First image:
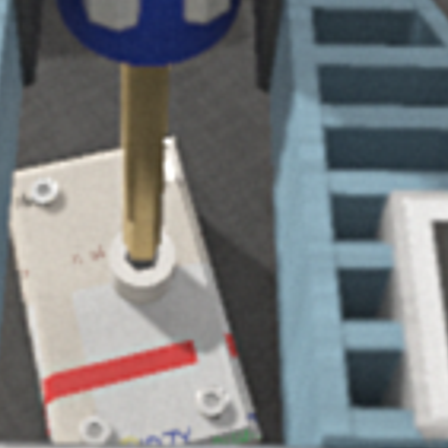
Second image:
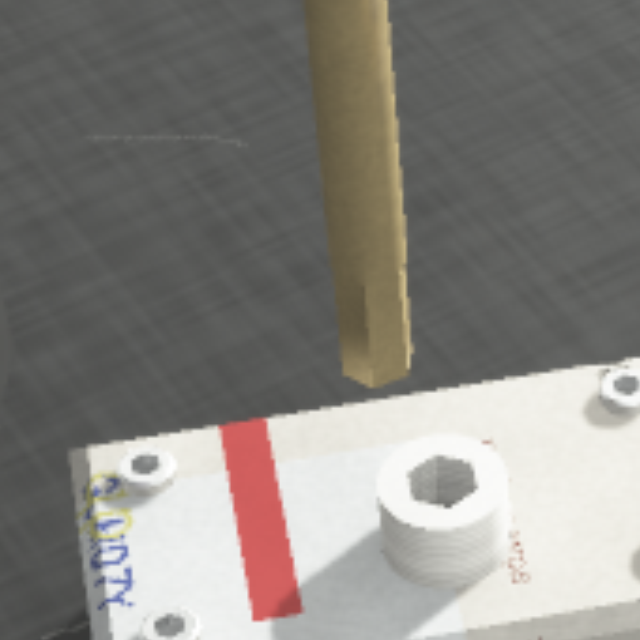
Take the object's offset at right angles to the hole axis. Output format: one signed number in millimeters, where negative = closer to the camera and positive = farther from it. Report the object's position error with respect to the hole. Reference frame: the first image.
-4
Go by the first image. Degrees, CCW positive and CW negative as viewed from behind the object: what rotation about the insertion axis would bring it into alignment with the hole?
15°
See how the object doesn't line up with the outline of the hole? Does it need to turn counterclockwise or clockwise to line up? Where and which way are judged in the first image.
counterclockwise
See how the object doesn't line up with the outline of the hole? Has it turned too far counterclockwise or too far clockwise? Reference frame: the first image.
clockwise
